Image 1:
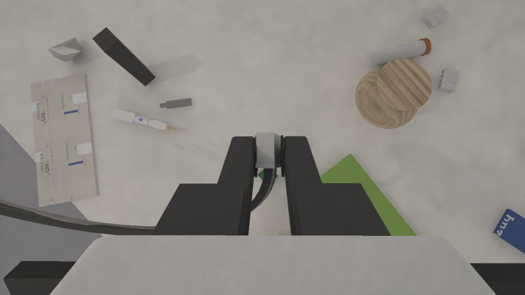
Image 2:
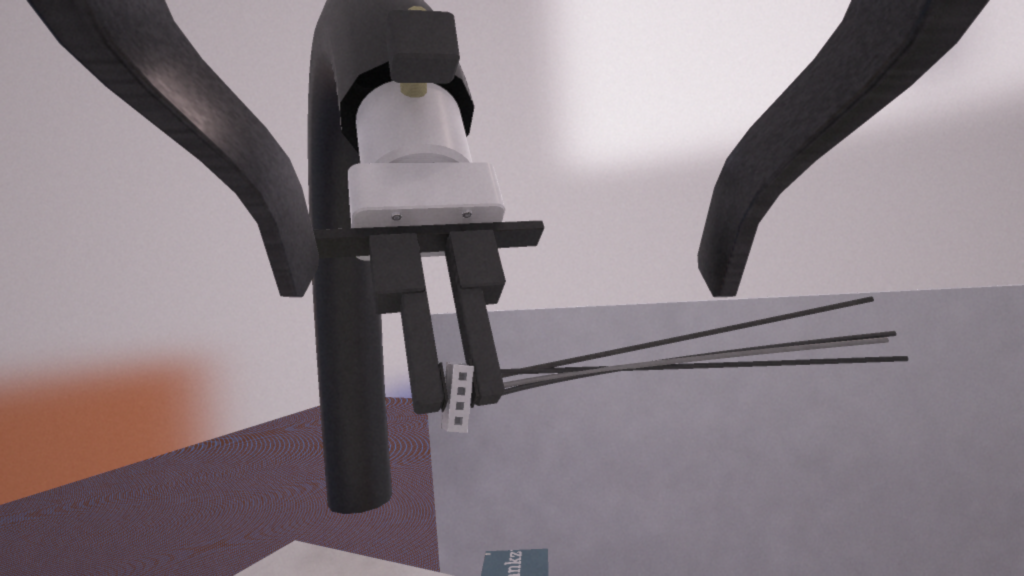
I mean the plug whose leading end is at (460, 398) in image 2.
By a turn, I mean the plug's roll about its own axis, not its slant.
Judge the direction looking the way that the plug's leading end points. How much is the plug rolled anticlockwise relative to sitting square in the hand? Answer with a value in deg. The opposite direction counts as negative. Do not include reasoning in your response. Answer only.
11
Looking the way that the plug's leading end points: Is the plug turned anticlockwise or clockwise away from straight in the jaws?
Anticlockwise
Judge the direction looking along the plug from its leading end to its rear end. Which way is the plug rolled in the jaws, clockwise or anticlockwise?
Clockwise
